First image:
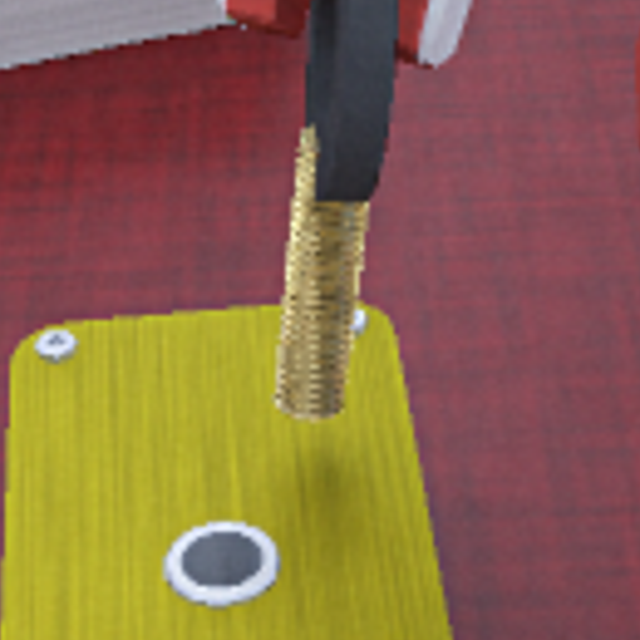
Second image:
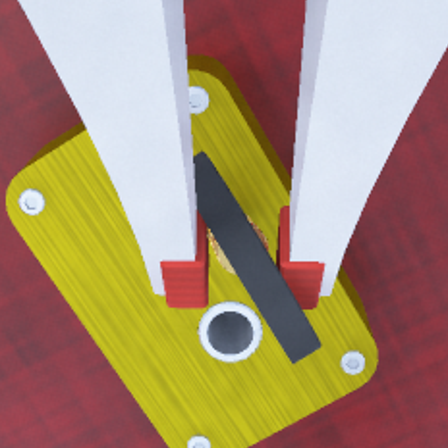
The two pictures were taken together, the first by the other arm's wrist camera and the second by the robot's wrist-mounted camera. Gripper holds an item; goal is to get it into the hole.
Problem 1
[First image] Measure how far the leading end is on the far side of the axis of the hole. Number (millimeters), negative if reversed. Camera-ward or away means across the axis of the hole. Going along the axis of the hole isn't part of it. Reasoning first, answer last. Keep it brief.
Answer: The first image: leading end at (308, 403), hole at (221, 559)
The second image: leading end at (228, 228), hole at (230, 333)
Let g be the gap along the axis, d the offset away from the first image's camera, and s the offset to the right in the first image
s ≈ 10.5 mm
In the first image it looks 16.1 mm out along the axis: 0.73 g + 0.68 d - 0.02 s = 16.1
In the second image it looks -18.5 mm out along the axis: 0.34 g - 0.8 d - 0.5 s = -18.5
Solving: g = 5.0 mm, d = 18.7 mm
=> 18.7
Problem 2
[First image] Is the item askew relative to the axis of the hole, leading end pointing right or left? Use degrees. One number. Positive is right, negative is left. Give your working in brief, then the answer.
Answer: Leading end at (308, 403)
30 mm back along its center line: (336, 161)
If it were straight, that would be at (295, 175)
The difference has a component of 42.5 px right
At about 9.78 px/mm, that's 42.5 / 9.78 = 4.3 mm
Its rear end leans asin(4.3 / 30) = 8° that way, so its leading end points left
=> -8
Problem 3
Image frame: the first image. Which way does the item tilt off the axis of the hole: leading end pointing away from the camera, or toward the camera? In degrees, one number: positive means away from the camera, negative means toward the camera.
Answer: -5
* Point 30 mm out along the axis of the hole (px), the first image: (200, 332)
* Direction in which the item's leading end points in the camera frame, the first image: [-0.09, 0.83, 0.55]
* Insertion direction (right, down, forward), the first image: [0.05, 0.78, 0.63]
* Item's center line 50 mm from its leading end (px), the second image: (253, 265)
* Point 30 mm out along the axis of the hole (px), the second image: (227, 394)
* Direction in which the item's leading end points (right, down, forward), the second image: [-0.08, -0.27, 0.96]
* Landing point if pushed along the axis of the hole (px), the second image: (228, 221)
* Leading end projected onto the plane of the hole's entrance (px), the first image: (310, 437)
